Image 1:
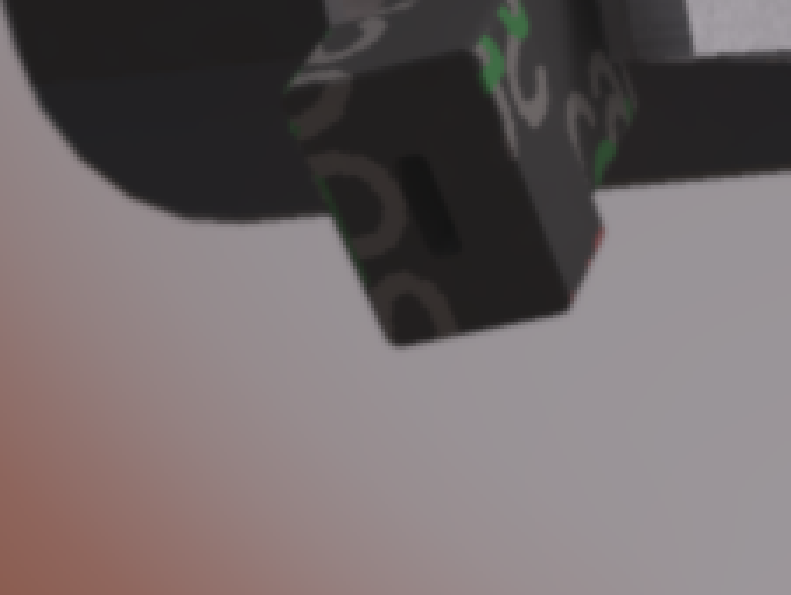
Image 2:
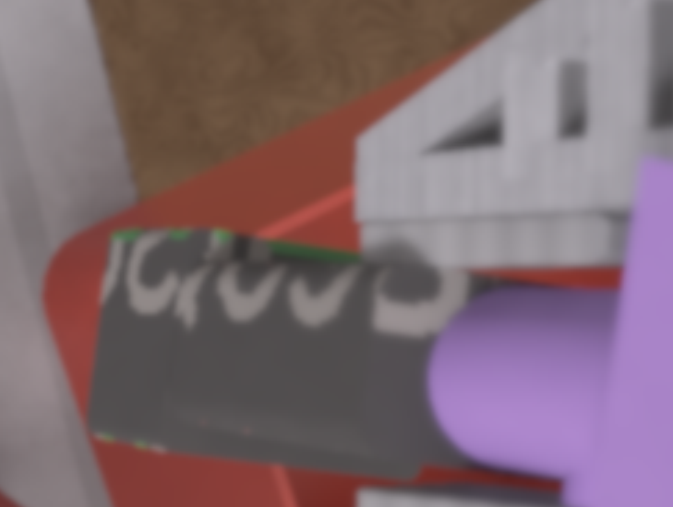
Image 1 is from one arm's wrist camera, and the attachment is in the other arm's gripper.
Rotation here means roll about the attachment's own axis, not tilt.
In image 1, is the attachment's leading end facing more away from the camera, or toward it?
toward
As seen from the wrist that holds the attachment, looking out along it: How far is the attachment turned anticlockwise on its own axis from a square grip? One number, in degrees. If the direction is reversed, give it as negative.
-7.2
